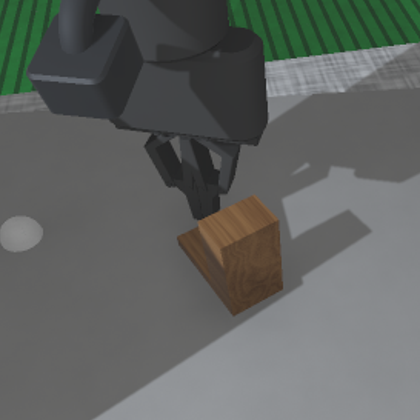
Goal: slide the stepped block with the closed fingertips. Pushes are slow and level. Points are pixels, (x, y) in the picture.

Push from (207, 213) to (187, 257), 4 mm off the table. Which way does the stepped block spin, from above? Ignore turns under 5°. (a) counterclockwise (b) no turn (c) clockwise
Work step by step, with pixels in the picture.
In the picture, it goes mostly down.
The center of mass is at (238, 256). Projected to the push's height, it's at (241, 278).
The push's line passes left of the center of mass.
Pushing down, left of the center of mass, turns it counterclockwise.
Answer: a
